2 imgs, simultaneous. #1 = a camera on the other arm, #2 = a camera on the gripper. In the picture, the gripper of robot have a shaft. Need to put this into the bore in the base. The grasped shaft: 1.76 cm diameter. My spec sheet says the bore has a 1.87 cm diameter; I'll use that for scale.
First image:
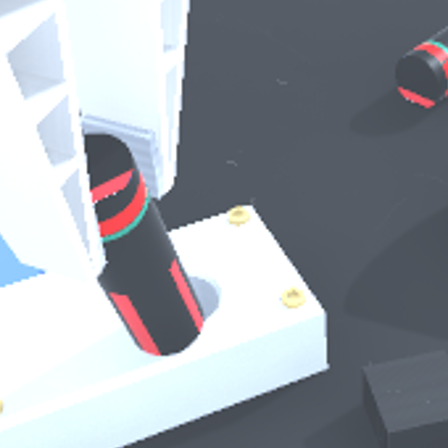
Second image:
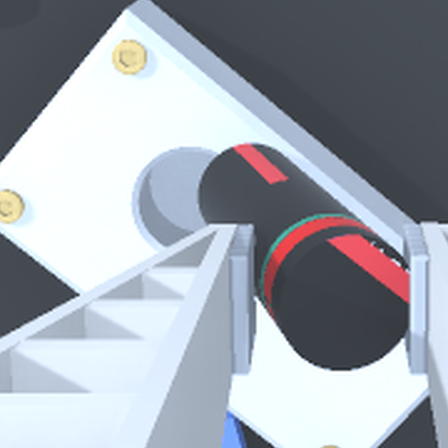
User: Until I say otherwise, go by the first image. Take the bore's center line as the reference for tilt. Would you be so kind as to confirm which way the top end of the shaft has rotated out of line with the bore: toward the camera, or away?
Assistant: Toward
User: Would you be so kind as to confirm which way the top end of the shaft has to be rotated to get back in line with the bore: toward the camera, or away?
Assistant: Away
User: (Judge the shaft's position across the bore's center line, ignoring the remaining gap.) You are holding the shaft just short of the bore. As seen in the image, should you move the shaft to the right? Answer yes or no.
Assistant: Yes
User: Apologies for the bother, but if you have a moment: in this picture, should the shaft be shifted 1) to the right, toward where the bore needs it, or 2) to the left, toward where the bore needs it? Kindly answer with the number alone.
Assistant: 1
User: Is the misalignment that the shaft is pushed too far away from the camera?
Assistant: No
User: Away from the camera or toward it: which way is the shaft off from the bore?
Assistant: toward
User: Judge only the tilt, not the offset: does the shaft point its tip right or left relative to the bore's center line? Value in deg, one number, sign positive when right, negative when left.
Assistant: 8.6
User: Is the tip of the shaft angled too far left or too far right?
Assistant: Too far right
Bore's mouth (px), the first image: (179, 298)
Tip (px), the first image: (166, 322)
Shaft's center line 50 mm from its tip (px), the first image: (98, 192)
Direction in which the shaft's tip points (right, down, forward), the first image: [0.16, 0.44, 0.88]
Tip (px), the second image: (249, 194)
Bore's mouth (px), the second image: (191, 205)
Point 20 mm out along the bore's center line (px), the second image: (177, 241)
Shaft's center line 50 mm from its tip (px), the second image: (333, 286)
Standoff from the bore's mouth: 2.6 mm
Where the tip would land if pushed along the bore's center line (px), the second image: (250, 190)
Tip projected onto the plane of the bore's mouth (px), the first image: (168, 330)
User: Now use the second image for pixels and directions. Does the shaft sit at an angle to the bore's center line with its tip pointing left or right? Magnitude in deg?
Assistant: Left, 14.9 degrees
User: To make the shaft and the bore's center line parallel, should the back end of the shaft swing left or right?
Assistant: Left
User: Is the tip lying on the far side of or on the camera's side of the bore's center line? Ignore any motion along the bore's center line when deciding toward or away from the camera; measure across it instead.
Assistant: Camera's side
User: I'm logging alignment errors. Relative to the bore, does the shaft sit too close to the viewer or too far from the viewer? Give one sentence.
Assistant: It sits too close to the viewer.
